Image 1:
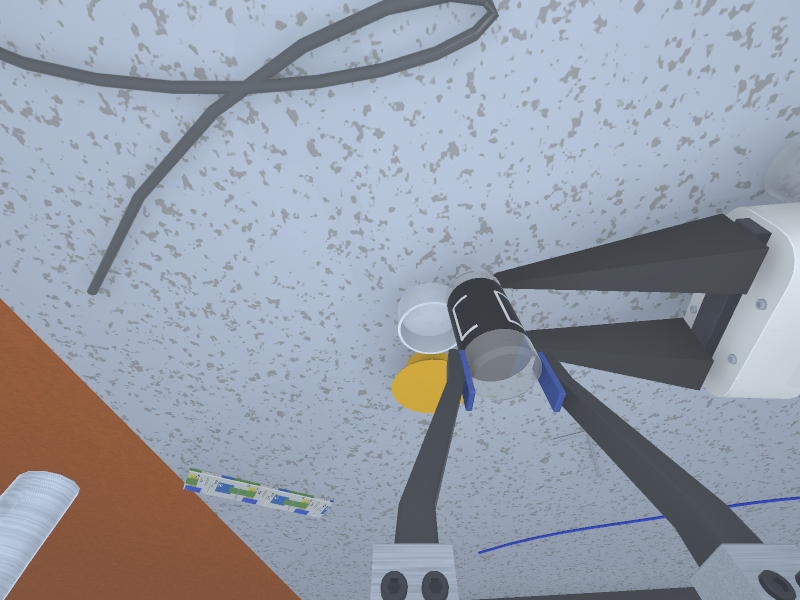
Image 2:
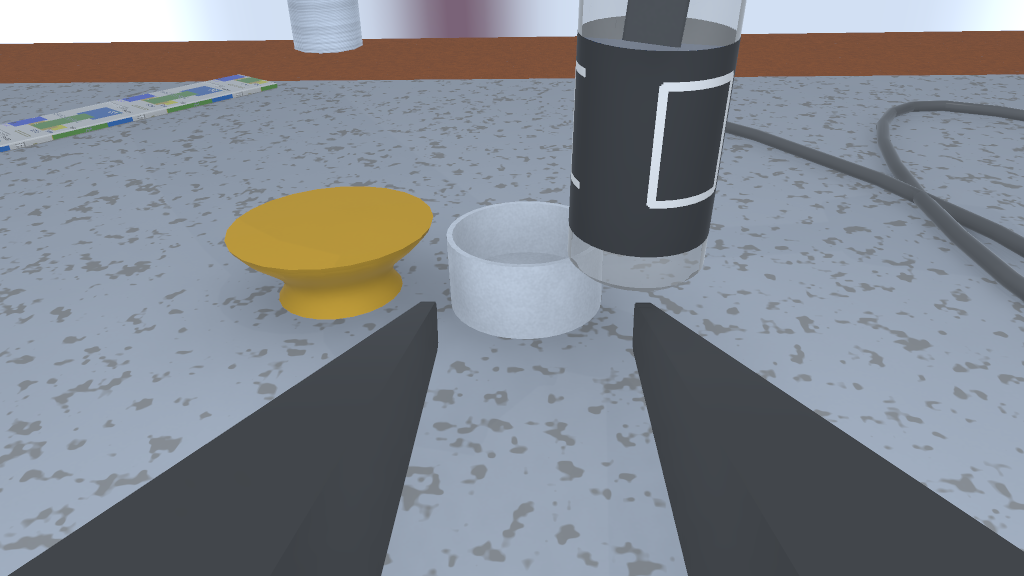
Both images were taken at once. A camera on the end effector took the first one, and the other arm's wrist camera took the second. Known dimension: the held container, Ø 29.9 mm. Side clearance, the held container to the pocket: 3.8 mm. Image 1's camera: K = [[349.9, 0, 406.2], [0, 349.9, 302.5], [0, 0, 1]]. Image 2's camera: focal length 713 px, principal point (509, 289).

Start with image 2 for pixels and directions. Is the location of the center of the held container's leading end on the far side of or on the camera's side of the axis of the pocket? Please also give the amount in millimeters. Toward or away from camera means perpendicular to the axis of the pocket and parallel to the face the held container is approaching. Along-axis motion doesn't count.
23.0 mm to the camera's side

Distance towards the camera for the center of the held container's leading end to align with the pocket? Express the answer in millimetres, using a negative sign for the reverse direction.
-23.0

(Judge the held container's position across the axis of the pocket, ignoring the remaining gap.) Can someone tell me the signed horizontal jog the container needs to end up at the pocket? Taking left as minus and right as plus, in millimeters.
-26.1 mm

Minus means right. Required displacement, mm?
26.1 mm

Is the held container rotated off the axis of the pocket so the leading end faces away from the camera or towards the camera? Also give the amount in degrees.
3 degrees away

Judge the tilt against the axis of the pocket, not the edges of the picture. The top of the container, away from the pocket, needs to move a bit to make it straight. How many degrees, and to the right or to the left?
2° to the left
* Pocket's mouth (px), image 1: (431, 329)
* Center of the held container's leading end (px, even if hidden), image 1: (472, 293)
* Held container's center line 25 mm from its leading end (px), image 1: (483, 321)
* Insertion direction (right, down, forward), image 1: [-0.02, -0.59, 0.81]
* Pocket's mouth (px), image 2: (524, 231)
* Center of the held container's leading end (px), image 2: (634, 260)
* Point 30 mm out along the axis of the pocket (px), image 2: (523, 115)
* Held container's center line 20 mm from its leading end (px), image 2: (642, 177)
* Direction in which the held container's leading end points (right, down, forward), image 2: [0.00, 0.85, 0.53]
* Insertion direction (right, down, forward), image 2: [0.02, 0.87, 0.49]
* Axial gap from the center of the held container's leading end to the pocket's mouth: 3.7 mm
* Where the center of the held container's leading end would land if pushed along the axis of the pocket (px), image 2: (633, 275)
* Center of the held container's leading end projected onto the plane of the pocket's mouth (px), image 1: (471, 289)
